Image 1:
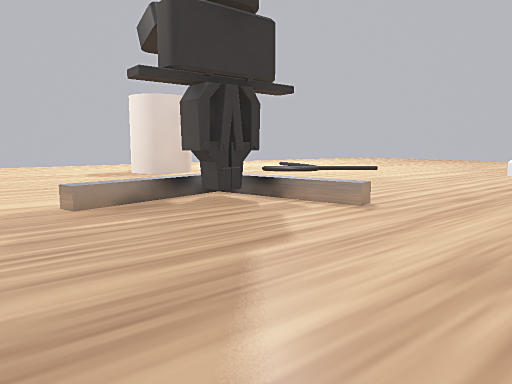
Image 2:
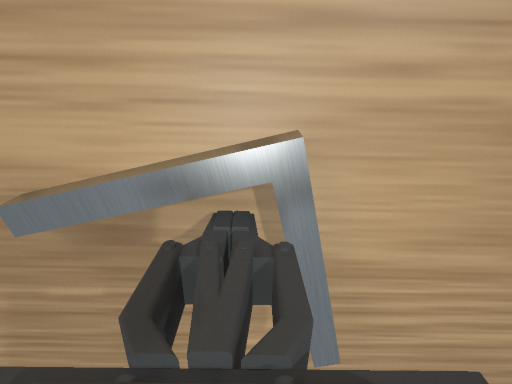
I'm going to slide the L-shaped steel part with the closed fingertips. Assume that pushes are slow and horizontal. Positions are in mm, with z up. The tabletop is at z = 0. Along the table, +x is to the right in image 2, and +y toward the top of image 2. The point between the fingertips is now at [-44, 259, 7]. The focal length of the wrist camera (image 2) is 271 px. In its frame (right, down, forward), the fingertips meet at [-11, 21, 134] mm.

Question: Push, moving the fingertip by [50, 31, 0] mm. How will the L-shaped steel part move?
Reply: It slides along with almost no turn.

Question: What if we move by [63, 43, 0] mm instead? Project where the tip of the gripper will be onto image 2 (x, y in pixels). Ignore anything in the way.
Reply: [377, 148]

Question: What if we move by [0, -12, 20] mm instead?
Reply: [231, 281]
